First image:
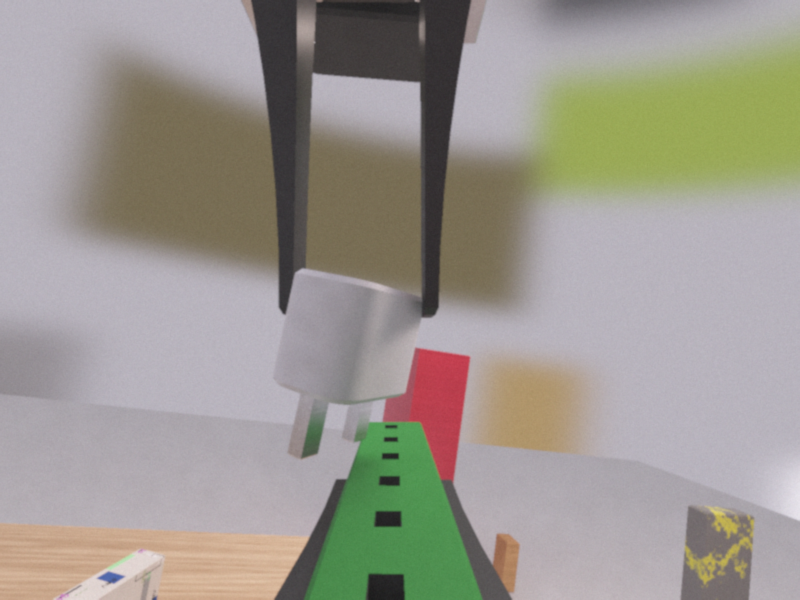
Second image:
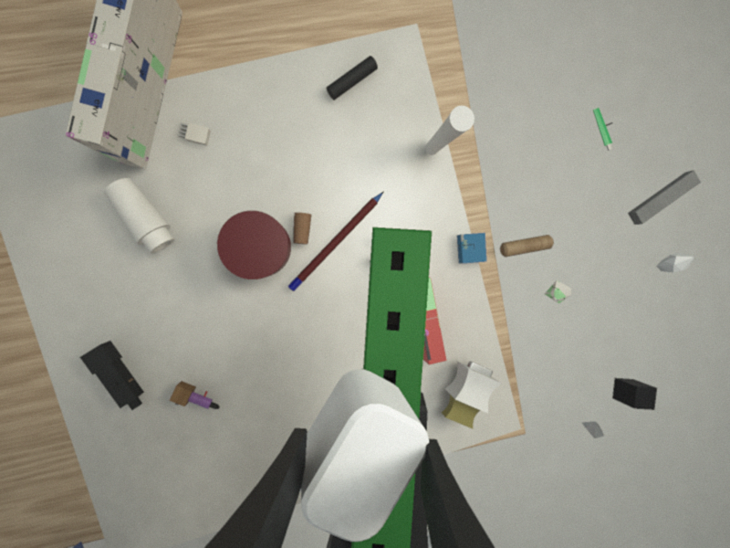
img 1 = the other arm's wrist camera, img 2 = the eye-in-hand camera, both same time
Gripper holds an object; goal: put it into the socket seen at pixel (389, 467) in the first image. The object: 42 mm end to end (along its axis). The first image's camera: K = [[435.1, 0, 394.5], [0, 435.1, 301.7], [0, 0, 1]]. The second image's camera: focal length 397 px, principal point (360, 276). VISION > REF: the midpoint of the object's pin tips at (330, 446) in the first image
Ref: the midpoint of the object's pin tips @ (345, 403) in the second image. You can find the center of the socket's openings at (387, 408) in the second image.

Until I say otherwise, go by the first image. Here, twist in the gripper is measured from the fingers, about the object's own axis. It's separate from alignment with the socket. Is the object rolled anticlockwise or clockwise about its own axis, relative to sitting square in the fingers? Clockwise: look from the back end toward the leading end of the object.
clockwise

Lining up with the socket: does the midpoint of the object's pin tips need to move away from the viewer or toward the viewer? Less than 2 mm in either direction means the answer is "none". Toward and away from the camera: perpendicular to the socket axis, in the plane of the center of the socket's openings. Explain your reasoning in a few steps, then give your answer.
The first image: leading end at (330, 446), socket at (389, 467)
The second image: leading end at (345, 403), socket at (387, 408)
Let g be the gap along the axis, d the offset away from the first image's camera, and s the offset to the right in the first image
s ≈ -15.0 mm
In the first image it looks 4.8 mm out along the axis: 0.97 g + 0.26 d + 0.02 s = 4.8
In the second image it looks -2.5 mm out along the axis: 0.34 g - 0.94 d + 0.06 s = -2.5
Solving: g = 4.4 mm, d = 3.3 mm
Final answer: toward

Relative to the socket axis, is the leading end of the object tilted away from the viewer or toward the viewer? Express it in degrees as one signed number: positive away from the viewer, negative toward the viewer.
6

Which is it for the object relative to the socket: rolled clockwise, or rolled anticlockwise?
clockwise

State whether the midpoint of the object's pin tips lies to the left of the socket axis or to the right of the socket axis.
left

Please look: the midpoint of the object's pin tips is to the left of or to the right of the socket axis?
left

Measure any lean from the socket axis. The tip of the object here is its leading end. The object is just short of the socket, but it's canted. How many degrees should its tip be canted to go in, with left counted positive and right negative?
-12°

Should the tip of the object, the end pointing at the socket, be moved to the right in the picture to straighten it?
Yes

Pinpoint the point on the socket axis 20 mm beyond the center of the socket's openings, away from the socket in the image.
(390, 385)

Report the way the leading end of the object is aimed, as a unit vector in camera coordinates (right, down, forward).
[-0.21, 0.98, -0.02]

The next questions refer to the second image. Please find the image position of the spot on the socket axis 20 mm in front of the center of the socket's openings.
(389, 431)

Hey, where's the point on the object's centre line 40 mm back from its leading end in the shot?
(365, 471)

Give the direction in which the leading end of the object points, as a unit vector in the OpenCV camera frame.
[-0.16, -0.12, 0.98]

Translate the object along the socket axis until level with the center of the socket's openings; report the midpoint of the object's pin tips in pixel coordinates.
(346, 399)

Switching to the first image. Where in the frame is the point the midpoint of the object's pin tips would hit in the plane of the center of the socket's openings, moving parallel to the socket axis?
(329, 464)

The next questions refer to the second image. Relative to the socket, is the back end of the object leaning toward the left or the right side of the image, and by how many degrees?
Toward the right side, 12 degrees

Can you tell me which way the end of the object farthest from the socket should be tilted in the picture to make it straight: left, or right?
Left

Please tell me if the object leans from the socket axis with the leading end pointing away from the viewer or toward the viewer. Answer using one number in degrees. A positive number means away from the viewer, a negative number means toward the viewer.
-5
